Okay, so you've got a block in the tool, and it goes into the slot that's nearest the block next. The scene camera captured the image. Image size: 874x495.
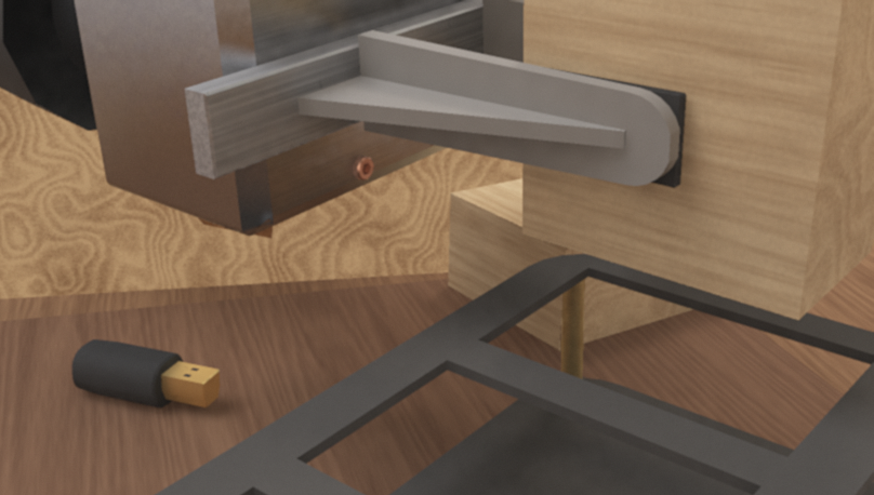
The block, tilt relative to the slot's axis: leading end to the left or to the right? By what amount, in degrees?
left, 0.5 deg

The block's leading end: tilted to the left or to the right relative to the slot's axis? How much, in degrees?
left, 0.5 deg

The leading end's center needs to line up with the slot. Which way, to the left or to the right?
left

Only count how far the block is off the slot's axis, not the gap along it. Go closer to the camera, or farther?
Closer.

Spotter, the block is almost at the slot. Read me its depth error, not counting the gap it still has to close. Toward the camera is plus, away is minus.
-5.9 mm

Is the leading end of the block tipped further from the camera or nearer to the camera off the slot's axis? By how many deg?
further, 0.8 deg

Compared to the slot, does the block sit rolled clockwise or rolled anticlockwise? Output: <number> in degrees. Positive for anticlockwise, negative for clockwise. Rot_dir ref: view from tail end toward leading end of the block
0.0

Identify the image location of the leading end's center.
(691, 242)

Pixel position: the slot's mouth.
(672, 347)

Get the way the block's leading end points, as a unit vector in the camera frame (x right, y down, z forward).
[0.04, 0.89, 0.45]

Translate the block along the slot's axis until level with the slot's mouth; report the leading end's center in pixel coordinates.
(685, 333)

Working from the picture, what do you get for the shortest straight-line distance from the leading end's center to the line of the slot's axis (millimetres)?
6.2 mm

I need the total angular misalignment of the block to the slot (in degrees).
0.9 deg
